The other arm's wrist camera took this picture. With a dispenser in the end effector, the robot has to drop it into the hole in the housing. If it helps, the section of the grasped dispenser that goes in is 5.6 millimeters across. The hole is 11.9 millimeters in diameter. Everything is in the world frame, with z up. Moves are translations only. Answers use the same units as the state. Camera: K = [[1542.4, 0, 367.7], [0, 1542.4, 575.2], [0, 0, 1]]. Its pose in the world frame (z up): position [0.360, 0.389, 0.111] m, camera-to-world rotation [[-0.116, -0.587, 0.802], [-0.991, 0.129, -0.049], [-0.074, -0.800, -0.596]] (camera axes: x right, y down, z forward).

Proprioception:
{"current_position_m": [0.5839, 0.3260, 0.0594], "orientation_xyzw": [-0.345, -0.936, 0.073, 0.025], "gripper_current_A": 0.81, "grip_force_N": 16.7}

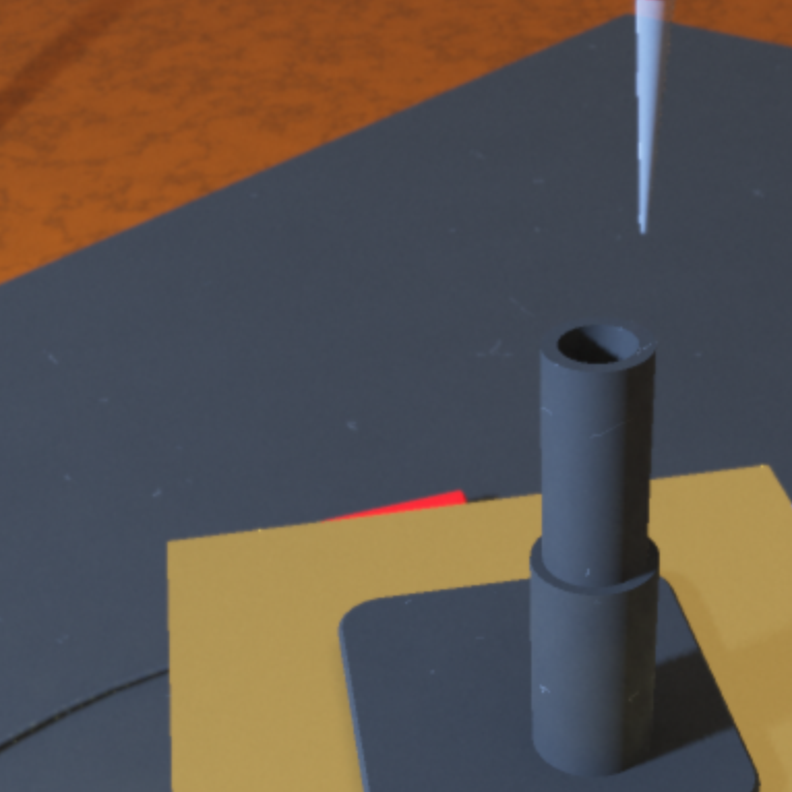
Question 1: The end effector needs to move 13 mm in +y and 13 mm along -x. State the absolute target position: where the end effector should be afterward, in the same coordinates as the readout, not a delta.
[0.5709, 0.3390, 0.0594]
